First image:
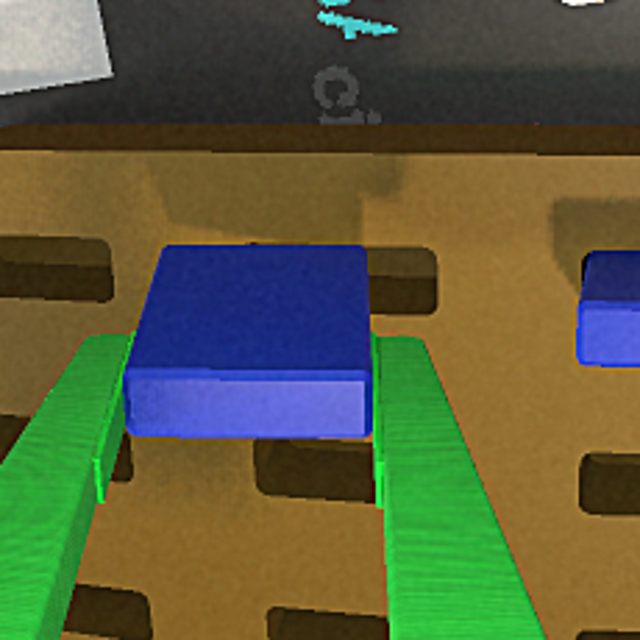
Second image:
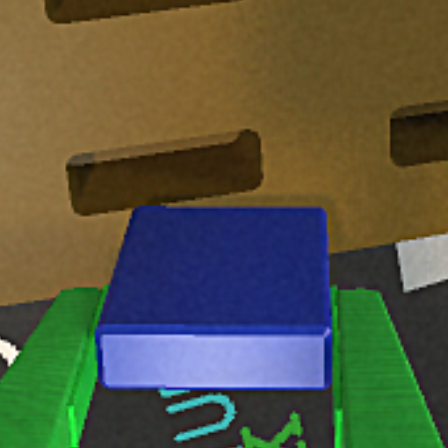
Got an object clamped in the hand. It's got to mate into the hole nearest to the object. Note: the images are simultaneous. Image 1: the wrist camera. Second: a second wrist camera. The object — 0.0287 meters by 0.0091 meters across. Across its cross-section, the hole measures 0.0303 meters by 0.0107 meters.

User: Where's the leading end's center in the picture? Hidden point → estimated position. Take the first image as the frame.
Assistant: (264, 272)

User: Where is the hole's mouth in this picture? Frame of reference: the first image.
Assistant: (337, 279)

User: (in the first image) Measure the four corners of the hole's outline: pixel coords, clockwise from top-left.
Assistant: (237, 242), (437, 247), (439, 316), (242, 309)

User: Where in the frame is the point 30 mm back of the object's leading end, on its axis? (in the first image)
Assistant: (251, 372)

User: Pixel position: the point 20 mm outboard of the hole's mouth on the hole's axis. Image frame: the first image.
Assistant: (301, 325)

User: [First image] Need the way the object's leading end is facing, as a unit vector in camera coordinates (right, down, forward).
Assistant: [0.00, -0.32, 0.95]

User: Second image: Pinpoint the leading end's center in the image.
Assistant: (229, 232)

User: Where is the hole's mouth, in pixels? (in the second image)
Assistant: (166, 172)

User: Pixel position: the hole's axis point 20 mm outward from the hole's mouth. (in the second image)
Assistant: (187, 234)

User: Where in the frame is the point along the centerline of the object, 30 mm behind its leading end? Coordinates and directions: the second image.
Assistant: (217, 327)

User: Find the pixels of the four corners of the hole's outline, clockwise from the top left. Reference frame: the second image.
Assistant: (64, 155), (259, 127), (263, 189), (73, 218)

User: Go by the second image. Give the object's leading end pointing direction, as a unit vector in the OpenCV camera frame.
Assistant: [0.00, -0.32, 0.95]

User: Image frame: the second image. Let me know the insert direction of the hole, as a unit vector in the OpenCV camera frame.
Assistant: [-0.24, -0.39, 0.89]

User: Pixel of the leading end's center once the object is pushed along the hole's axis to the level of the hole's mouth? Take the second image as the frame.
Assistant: (213, 194)

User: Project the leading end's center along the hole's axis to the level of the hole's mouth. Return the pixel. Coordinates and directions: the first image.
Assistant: (289, 246)

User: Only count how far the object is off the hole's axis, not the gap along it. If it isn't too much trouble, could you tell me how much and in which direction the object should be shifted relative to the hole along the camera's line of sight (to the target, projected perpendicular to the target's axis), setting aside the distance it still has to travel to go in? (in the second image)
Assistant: 6.4 mm toward the camera

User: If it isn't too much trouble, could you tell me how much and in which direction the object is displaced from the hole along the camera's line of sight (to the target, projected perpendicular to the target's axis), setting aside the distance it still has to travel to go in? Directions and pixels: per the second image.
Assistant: 6.4 mm away from the camera

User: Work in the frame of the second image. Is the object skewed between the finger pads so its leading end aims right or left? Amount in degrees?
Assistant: 0°

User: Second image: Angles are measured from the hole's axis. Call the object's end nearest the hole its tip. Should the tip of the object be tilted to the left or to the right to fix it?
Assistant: The tip should be tilted to the left.

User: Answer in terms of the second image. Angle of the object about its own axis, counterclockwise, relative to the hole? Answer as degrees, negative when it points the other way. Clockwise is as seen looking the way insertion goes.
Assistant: -3

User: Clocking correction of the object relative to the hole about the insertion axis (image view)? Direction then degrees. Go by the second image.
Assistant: CCW 3 deg

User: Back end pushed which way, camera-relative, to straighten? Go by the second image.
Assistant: Away from the camera.

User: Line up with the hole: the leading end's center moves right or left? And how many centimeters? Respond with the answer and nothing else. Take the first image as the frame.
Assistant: Right, 0.74 cm

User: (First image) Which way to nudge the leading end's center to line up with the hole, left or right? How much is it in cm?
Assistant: Right, 0.74 cm
